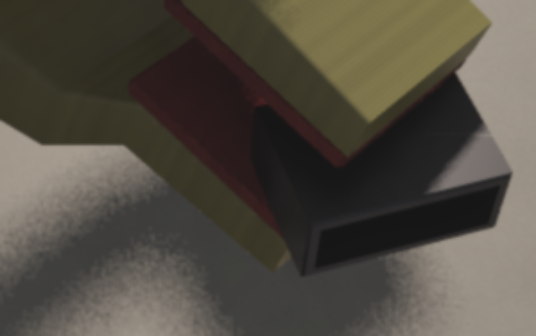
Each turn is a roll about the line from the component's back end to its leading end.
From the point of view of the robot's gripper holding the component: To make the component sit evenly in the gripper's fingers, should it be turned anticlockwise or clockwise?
anticlockwise
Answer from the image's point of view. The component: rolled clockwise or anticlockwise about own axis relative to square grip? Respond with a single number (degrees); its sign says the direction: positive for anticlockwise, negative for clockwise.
13
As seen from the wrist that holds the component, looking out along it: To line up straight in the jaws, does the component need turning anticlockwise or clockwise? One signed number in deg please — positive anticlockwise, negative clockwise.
13
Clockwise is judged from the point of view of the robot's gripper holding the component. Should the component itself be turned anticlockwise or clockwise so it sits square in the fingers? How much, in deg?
13° anticlockwise
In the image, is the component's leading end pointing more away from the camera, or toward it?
toward
